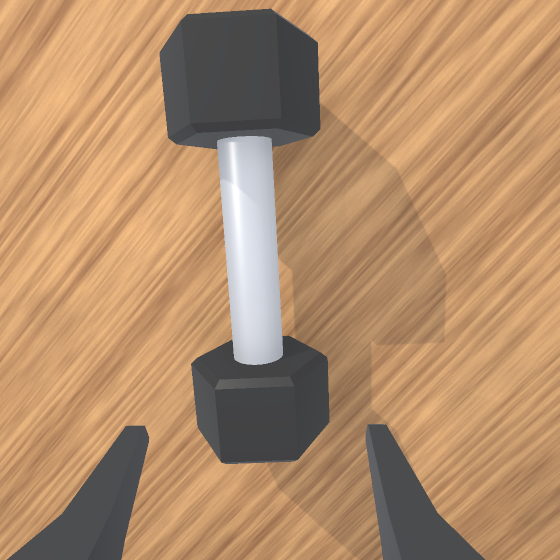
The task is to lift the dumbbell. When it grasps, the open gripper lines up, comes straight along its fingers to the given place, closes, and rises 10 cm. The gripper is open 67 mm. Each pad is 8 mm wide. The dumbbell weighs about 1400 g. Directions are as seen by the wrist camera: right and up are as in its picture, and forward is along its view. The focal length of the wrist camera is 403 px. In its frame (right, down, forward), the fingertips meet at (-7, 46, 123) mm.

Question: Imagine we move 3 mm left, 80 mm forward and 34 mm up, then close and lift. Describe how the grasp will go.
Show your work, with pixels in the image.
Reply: Open fingertips: (193, 304) and (326, 303)
Their height above the table: 18 mm
Way in: clear.
The fingers overlap it by 27 mm from their tips.
They meet a corner or a slope.
That's too steep for friction to hold.
Answer: It slips out of the fingers as they lift.

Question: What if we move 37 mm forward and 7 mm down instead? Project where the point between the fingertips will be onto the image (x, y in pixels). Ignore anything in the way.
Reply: (261, 413)

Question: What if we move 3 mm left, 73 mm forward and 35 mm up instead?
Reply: (259, 302)
